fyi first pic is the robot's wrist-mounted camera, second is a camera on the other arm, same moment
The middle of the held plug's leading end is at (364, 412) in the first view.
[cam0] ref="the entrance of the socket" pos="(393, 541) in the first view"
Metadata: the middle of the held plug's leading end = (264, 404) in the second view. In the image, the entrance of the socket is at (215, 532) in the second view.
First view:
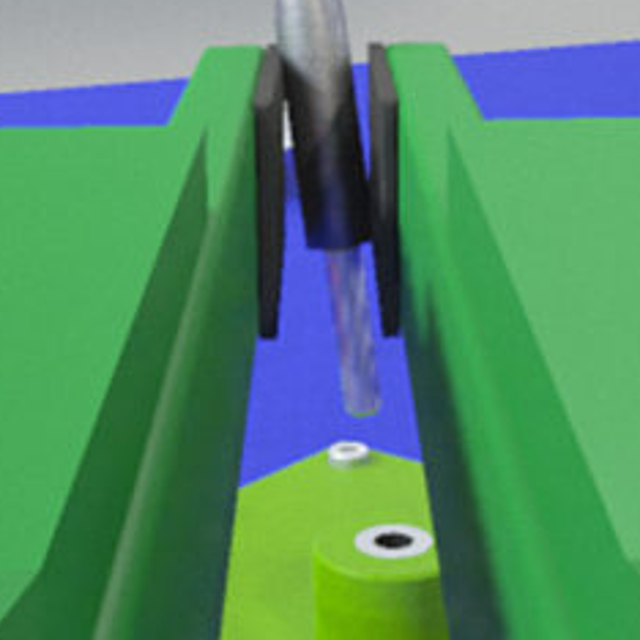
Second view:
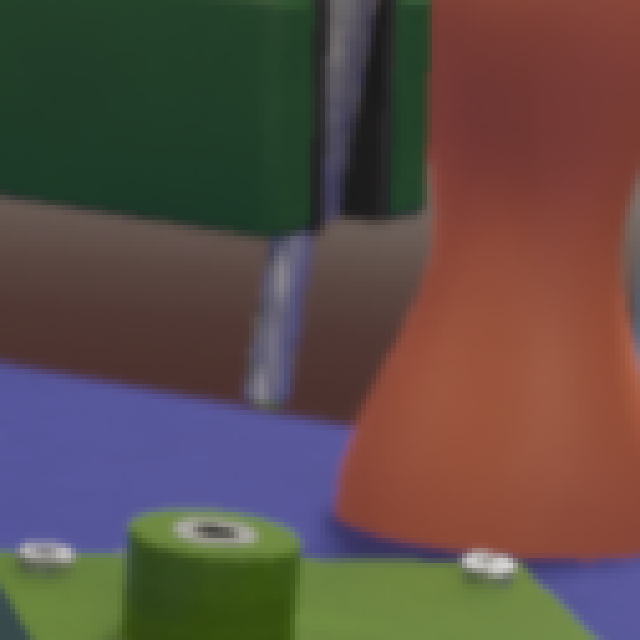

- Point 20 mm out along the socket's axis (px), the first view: (389, 349)
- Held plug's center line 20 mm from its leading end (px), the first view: (338, 223)
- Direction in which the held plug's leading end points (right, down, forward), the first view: [0.14, 0.99, 0.01]
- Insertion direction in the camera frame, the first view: [0.02, 1.00, 0.04]
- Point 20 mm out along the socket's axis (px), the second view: (231, 324)
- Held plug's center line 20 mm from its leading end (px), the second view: (301, 191)
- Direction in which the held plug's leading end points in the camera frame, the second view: [-0.21, 0.94, 0.28]
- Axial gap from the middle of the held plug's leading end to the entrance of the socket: 12.6 mm
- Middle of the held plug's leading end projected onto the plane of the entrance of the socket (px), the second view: (253, 534)
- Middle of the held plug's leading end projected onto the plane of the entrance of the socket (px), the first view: (367, 531)
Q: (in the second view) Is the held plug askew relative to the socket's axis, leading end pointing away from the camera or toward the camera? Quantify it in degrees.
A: Toward, 5 degrees
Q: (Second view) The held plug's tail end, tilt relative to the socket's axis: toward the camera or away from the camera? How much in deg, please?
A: Away, 5 degrees
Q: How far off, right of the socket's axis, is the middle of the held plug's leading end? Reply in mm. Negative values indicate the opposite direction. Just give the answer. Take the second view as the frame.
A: 3.6
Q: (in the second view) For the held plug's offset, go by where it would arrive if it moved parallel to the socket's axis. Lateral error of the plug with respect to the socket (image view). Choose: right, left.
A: Right
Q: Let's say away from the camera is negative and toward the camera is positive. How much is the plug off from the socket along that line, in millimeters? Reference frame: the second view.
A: -0.6 mm
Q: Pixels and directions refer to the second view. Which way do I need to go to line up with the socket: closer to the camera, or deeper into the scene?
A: Closer to the camera.
